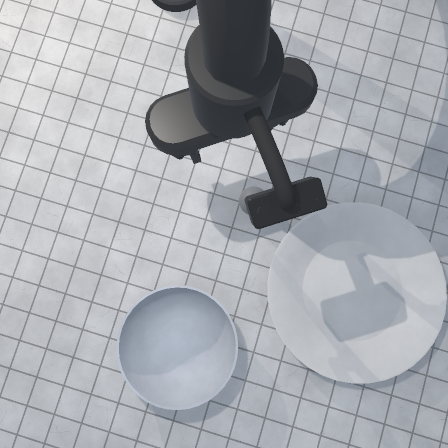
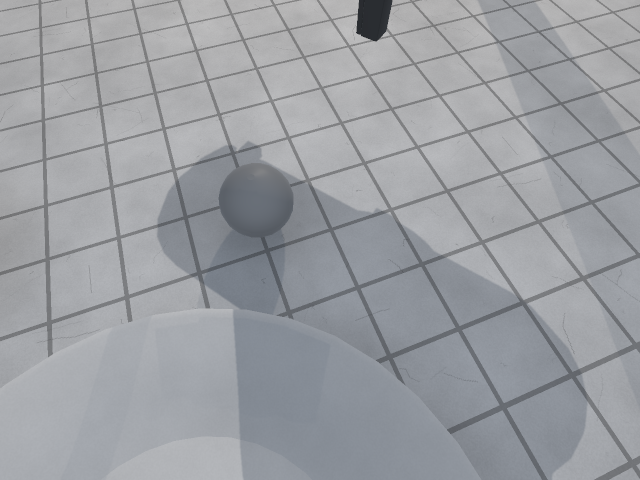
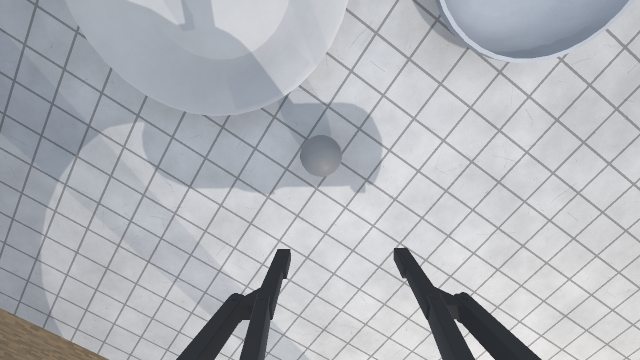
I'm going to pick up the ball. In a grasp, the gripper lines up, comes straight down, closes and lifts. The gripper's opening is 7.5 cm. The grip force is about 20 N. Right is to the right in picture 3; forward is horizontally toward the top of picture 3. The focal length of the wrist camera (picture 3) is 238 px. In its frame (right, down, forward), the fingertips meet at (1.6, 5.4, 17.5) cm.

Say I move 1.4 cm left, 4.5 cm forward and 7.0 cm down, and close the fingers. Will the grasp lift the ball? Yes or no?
Yes
